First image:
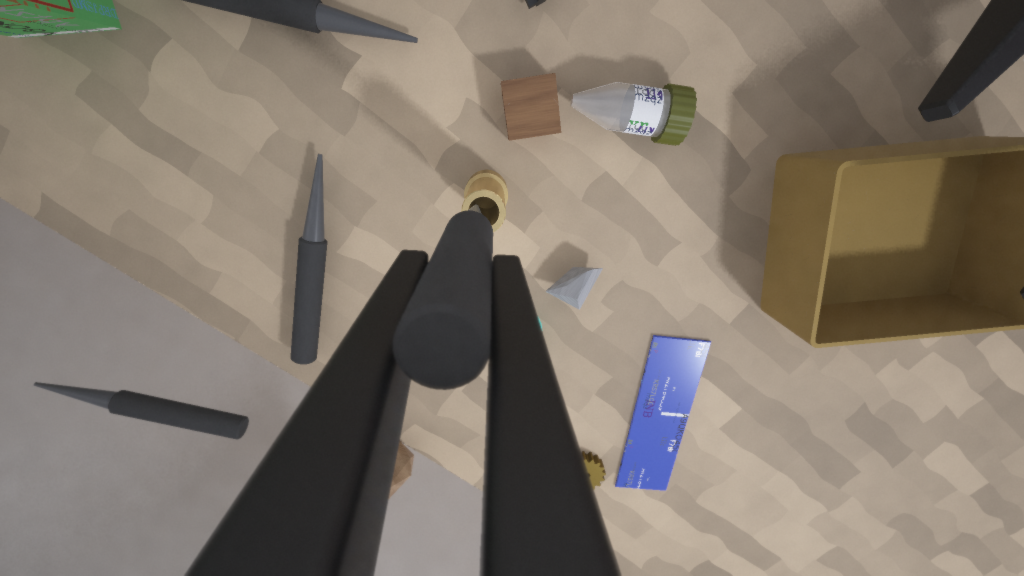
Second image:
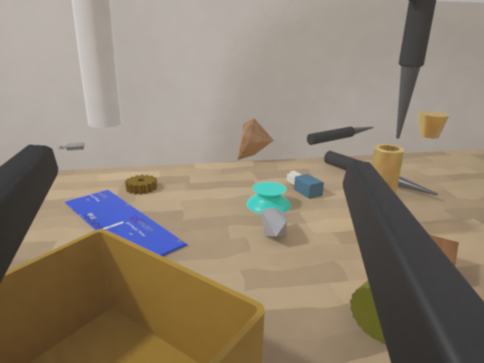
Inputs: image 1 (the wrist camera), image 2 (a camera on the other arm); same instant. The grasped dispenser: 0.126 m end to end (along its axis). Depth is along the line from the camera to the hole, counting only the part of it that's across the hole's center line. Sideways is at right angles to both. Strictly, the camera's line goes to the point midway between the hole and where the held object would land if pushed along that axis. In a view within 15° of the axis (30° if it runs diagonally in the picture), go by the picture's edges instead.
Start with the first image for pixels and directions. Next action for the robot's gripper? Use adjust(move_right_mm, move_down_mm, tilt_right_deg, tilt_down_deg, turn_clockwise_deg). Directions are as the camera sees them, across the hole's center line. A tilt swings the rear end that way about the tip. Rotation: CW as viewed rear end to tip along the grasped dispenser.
adjust(2.9, 3.5, 0, 0, 0)
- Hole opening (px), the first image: (483, 212)
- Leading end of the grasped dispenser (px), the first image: (475, 207)
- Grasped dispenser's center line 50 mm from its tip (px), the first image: (469, 235)
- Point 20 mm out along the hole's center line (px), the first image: (482, 222)
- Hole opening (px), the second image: (389, 148)
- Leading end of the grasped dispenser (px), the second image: (397, 138)
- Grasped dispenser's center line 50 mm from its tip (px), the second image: (411, 61)
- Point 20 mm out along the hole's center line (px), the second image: (394, 119)
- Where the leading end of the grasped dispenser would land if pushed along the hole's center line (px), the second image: (395, 148)
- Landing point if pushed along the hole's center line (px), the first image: (476, 204)
